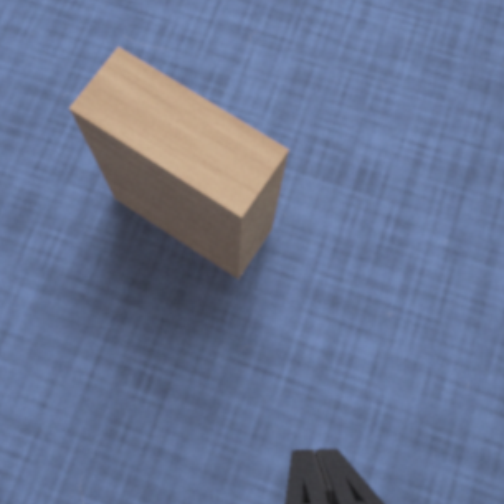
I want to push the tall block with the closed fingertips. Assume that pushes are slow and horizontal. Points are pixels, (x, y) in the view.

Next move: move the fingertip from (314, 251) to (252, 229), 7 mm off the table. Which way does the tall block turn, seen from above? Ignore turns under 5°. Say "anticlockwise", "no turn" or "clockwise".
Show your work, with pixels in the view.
In the view, it goes mostly left.
The center of mass is at (186, 178). Projected to the push's height, it's at (191, 208).
The push's line passes through the center of mass.
Pushing left, through the center of mass, slides it with almost no turn.
Answer: no turn
